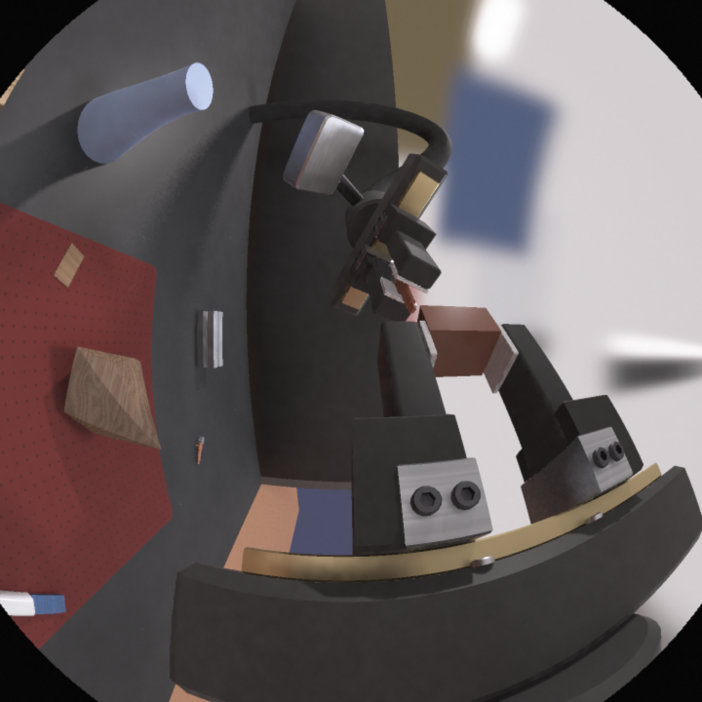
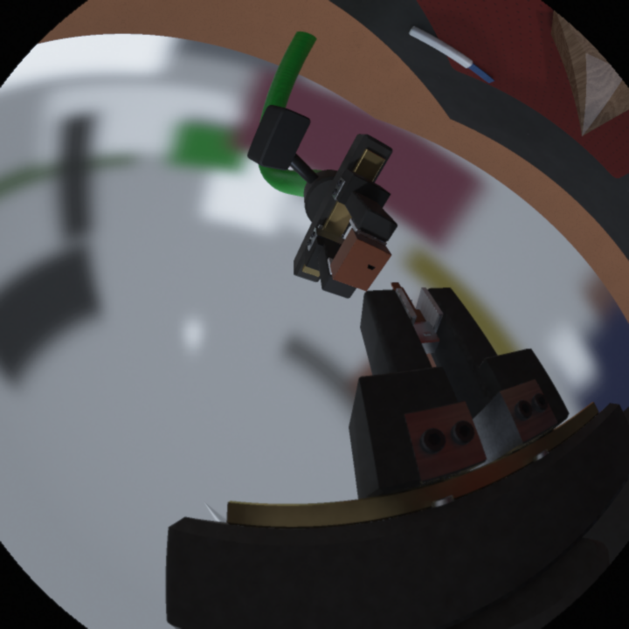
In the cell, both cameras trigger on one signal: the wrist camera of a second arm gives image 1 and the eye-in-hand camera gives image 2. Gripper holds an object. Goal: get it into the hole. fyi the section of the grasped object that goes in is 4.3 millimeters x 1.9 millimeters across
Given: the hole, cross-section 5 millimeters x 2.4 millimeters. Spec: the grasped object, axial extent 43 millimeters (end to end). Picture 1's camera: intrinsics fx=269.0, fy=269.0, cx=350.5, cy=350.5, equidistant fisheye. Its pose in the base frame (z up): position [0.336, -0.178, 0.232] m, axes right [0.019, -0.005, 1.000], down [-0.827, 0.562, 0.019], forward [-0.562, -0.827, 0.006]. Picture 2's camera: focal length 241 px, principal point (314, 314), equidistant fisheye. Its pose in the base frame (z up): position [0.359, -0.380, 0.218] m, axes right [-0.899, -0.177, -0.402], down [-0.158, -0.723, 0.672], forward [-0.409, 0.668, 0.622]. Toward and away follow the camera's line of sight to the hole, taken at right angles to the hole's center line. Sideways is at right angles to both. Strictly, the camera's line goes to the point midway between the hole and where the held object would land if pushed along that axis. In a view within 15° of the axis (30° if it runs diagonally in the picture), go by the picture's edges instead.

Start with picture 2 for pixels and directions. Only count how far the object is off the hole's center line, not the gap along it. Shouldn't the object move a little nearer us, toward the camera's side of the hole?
No
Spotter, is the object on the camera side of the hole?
Yes
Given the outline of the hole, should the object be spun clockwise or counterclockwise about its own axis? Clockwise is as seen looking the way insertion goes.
Clockwise
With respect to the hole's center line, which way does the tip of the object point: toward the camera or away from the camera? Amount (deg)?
Away, 2°
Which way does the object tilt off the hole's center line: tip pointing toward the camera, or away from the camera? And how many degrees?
Away, 2°
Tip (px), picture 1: (413, 310)
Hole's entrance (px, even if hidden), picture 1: (441, 338)
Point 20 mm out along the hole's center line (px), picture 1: (430, 312)
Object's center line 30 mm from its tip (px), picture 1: (401, 282)
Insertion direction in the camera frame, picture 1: [0.01, 0.67, -0.74]
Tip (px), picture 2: (394, 283)
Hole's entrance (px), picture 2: (370, 267)
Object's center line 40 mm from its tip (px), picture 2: (424, 341)
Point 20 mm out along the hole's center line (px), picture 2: (380, 287)
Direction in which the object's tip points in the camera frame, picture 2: [-0.06, -0.64, 0.76]
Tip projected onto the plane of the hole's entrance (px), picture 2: (380, 259)
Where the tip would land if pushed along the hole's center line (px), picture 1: (424, 342)
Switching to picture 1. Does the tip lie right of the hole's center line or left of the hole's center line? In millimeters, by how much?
Left, 7.7 mm
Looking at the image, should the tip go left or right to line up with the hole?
Right
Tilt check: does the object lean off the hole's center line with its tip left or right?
Right
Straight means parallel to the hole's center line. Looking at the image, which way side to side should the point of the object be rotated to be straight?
Left
